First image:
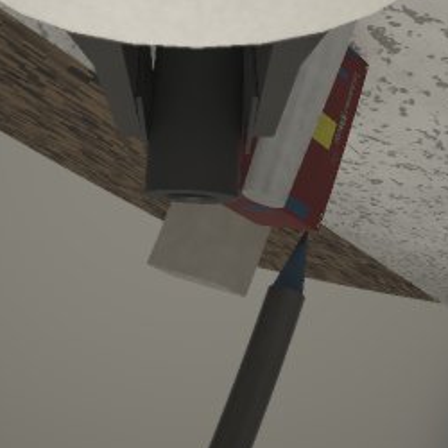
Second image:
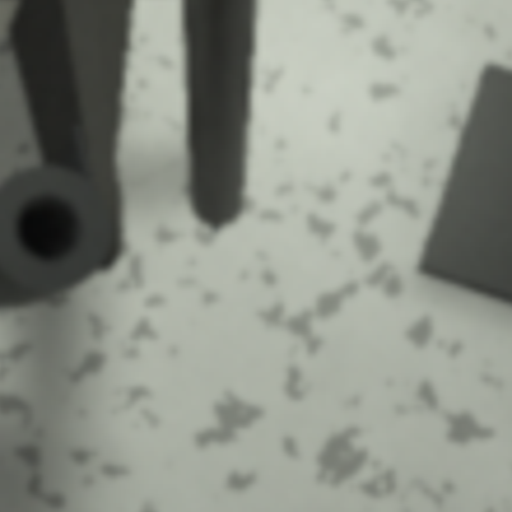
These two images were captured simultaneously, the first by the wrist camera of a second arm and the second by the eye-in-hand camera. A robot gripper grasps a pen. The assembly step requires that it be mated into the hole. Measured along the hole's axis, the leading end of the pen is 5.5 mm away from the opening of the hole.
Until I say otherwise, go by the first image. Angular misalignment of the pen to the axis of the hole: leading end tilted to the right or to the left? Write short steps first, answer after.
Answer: Leading end at [306, 231]
30 mm back along its center line: [259, 370]
If it were straight, that would be at [300, 376]
The difference has a component of 43.1 px to the left
At about 5.06 px/mm, that's 43.1 / 5.06 = 8.5 mm
Its rear end leans asin(8.5 / 30) = 16° that way, so its leading end points to the right
=> right
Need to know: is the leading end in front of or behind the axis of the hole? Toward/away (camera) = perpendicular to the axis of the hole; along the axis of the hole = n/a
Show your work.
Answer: The first image: leading end at [306, 231], hole at [191, 197]
The second image: leading end at [216, 229], hole at [48, 228]
Let g be the gap along the axis, d the offset away from the first image's camera, and s the offset to the right in the first image
s ≈ 23.7 mm
In the first image it looks 5.8 mm out along the axis: 0.99 g + 0.14 d - 0.01 s = 5.8
In the second image it looks 12.6 mm across the axis (down is positive): 0.94 d + 0.33 s = 12.6
Solving: g = 5.4 mm, d = 5.1 mm
=> behind
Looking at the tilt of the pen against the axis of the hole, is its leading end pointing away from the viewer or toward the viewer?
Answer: away
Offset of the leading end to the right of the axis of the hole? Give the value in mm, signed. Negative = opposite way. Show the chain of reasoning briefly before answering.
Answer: Leading end at [306, 231], hole at [191, 197]
Gap along the axis ≈ 5.5 mm
Pushed straight in, it lands at [307, 205]
Its miss has a component of 116.7 px to the right
Scale that way ≈ 4.93 px/mm
Offset = 116.7 / 4.93 = 23.7 mm
=> +23.7
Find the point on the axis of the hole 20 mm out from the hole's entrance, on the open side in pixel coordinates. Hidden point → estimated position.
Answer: [185, 297]
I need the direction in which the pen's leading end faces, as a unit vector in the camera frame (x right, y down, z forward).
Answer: [0.35, -0.83, 0.43]
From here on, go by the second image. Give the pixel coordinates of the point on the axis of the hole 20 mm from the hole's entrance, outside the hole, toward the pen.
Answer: [83, 209]
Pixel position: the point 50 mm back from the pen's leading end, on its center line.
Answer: [218, 105]
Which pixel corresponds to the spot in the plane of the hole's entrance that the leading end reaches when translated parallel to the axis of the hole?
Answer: [204, 234]
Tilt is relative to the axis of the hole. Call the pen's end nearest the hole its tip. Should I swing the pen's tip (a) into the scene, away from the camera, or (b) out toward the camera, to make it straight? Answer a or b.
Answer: b
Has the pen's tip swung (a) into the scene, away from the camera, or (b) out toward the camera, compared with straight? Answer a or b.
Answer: a
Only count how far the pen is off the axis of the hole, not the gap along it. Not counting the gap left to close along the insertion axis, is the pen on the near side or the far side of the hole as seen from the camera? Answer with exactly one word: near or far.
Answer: far
